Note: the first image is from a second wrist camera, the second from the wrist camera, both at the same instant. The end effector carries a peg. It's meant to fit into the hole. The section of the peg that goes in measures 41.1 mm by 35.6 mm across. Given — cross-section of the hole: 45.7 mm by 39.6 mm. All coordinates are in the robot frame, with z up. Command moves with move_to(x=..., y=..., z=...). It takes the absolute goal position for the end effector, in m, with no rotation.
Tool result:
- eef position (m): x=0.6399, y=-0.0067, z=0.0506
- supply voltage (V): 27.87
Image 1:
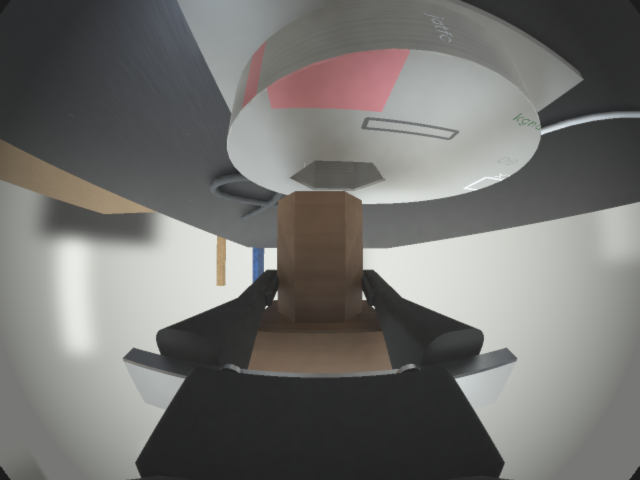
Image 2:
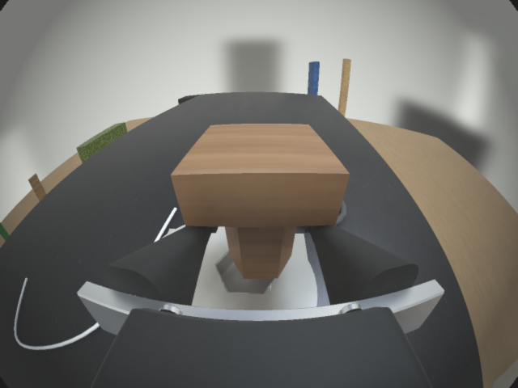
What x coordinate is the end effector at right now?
0.6399
